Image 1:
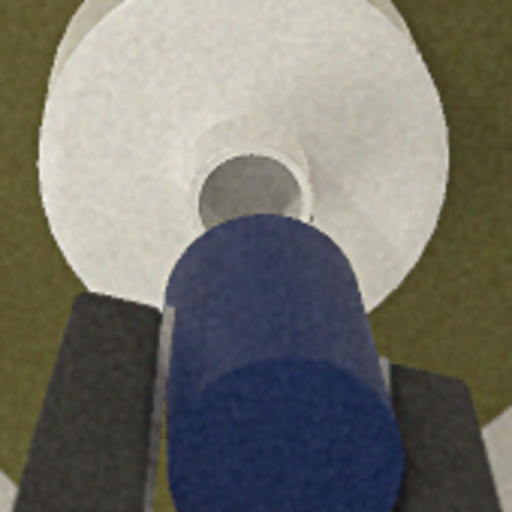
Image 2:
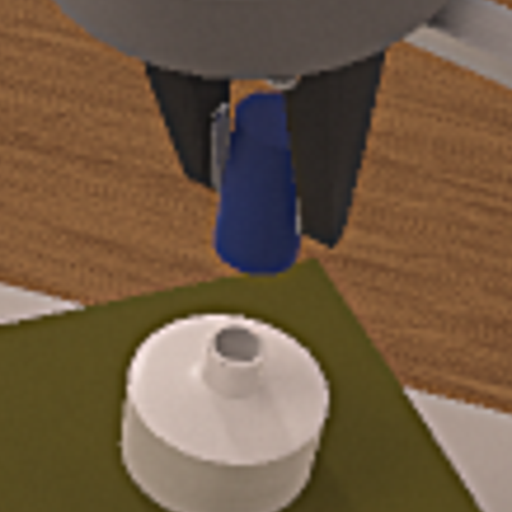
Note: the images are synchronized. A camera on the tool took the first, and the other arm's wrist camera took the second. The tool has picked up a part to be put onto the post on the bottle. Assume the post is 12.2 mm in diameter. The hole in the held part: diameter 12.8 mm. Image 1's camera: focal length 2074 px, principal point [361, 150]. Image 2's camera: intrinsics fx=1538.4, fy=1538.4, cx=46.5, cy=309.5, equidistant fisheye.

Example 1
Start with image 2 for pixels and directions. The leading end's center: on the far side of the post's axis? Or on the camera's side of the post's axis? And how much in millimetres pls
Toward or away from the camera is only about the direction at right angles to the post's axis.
0 mm
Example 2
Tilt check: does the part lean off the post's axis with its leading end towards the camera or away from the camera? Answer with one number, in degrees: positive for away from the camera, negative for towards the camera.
0
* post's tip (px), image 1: [251, 204]
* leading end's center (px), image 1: [262, 306]
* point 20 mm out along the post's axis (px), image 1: [261, 279]
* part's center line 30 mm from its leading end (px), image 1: [285, 465]
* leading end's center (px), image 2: [255, 246]
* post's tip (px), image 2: [237, 344]
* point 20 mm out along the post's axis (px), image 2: [252, 271]
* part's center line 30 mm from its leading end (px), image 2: [280, 119]
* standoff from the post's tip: 26 mm
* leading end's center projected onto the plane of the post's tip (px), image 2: [236, 344]
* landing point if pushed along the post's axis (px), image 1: [248, 203]
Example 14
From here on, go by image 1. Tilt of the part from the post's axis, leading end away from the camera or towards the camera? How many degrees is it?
0°
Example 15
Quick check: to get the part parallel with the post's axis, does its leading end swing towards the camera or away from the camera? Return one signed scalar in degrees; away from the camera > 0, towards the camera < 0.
0
